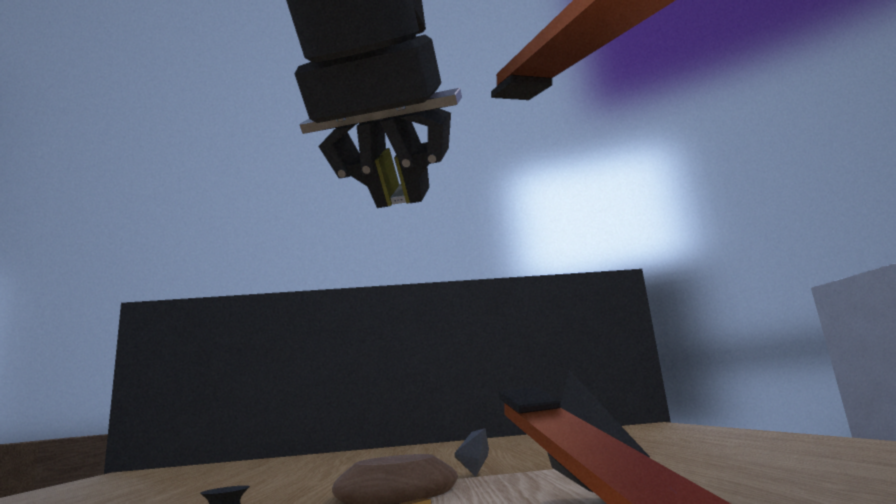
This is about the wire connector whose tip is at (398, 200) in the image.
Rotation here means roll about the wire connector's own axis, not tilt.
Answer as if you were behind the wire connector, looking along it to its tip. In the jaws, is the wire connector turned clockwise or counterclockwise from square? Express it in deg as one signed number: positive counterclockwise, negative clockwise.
0.0
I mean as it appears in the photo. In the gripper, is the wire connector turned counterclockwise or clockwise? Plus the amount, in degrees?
0.0 degrees
